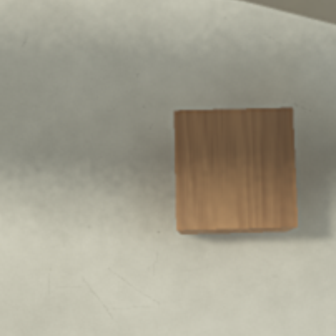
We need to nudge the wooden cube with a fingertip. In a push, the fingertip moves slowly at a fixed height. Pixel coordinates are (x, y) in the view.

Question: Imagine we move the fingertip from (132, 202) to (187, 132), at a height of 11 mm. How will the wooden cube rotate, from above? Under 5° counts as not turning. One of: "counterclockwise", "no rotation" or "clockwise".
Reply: clockwise
